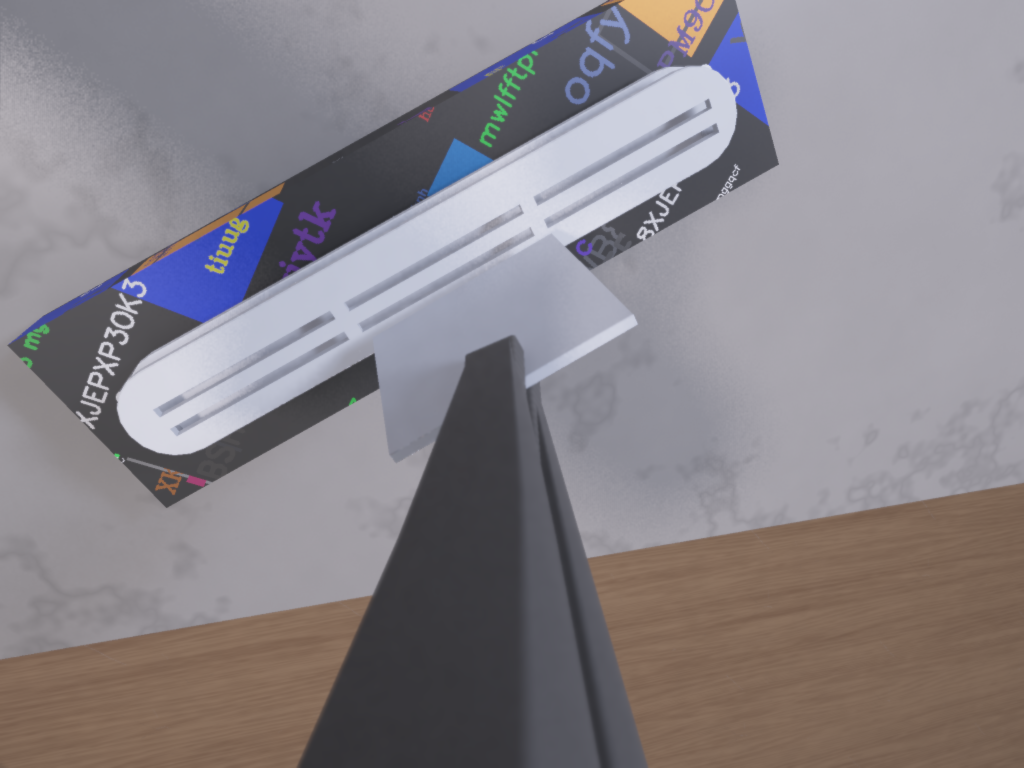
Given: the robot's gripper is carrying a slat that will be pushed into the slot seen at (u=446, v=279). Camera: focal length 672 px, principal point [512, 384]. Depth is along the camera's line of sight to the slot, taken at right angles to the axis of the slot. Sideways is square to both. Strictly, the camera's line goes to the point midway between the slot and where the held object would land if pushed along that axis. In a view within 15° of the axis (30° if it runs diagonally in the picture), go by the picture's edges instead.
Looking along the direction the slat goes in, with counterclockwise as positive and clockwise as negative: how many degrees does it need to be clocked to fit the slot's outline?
-2°
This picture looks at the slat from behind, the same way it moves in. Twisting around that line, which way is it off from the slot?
Counterclockwise.
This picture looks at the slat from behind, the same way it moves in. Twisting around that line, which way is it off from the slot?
Counterclockwise.
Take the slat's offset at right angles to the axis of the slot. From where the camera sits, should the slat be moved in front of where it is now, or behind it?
in front
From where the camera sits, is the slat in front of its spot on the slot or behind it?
behind
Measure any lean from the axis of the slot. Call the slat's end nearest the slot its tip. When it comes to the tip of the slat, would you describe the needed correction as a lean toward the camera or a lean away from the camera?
Away
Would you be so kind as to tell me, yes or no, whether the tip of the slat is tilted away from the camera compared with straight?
No
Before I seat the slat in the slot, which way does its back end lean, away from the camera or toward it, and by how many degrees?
Away from the camera, by 4 degrees.
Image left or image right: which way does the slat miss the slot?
Image right
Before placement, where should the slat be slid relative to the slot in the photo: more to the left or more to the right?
It should be slid more to the left.
